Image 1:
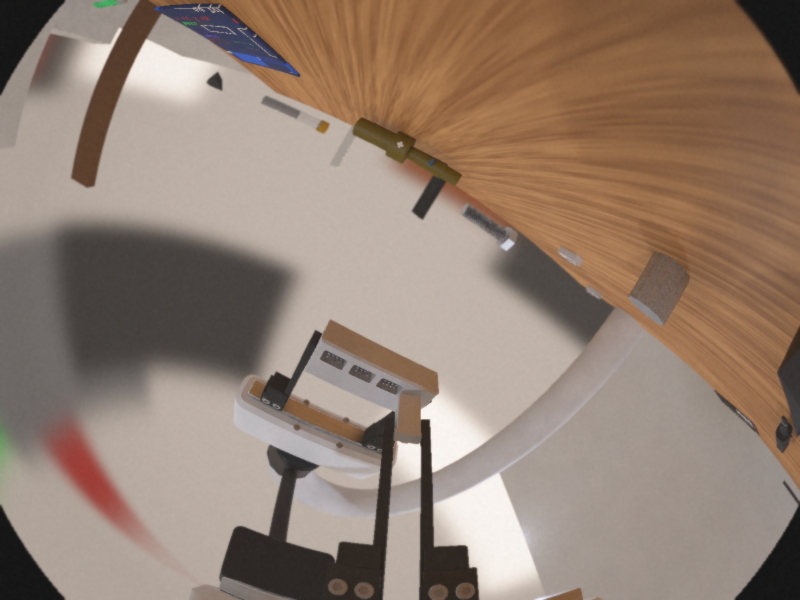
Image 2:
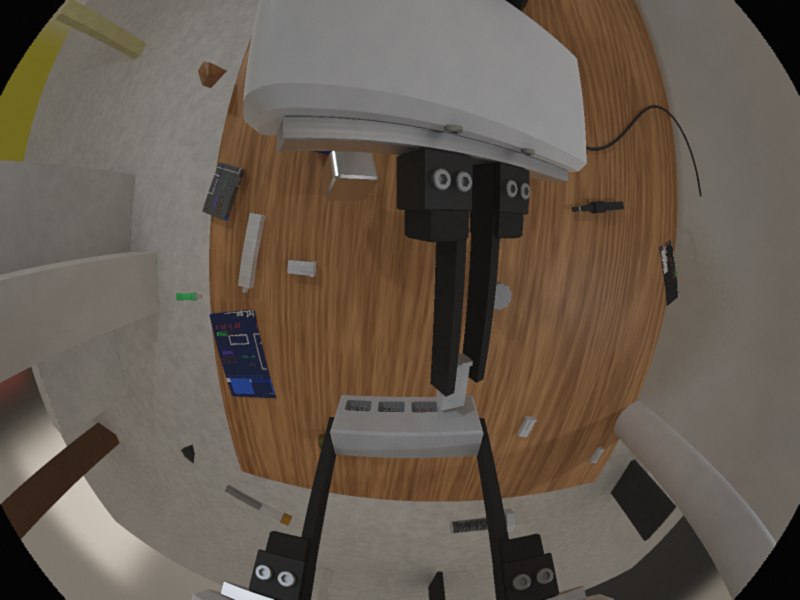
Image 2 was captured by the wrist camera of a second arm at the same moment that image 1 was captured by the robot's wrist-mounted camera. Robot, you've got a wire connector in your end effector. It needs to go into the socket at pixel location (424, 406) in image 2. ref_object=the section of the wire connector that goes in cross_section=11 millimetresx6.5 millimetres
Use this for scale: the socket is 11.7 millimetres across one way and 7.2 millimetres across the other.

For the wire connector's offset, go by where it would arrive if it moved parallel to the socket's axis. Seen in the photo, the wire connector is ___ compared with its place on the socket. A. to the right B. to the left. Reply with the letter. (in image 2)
A
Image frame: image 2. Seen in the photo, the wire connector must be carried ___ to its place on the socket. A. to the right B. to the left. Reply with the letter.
B
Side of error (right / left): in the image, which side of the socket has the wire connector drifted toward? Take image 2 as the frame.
Right
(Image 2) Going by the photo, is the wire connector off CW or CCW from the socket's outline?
It's off 16° CCW.
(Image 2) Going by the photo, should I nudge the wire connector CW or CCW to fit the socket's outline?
Nudge it 16° CW.
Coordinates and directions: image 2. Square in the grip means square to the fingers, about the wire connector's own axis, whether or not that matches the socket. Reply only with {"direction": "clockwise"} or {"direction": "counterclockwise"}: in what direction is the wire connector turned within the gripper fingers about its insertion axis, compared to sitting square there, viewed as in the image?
{"direction": "clockwise"}
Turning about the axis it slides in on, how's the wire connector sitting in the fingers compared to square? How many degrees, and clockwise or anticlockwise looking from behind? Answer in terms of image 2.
16 degrees clockwise
